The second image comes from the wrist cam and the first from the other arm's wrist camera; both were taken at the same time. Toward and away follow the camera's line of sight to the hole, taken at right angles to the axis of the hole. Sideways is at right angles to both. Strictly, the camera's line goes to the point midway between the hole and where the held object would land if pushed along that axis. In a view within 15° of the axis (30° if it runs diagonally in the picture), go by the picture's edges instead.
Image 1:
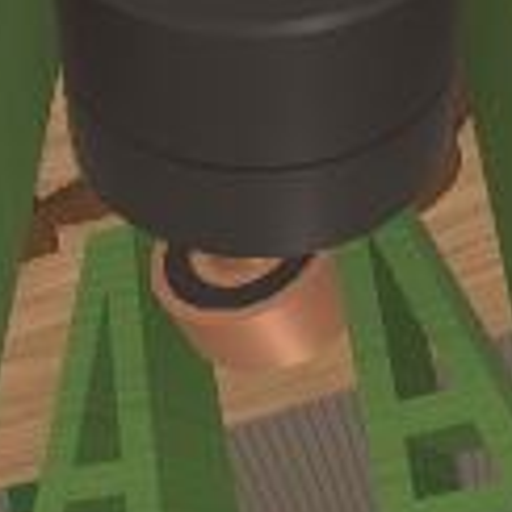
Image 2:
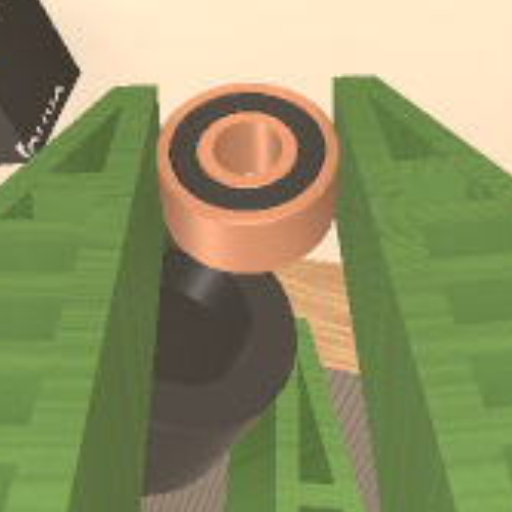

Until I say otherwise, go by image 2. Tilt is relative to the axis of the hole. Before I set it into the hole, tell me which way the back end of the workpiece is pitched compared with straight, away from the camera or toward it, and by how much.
Toward the camera by 10°
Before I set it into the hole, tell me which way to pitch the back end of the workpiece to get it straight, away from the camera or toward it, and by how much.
Away from the camera by 10°
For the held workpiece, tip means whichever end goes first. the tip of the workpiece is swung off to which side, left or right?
right
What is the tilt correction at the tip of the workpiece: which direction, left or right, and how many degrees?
Left, 19°
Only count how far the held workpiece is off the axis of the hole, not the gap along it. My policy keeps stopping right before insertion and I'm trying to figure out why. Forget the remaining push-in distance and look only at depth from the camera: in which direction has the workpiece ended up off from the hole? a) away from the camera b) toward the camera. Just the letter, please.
a
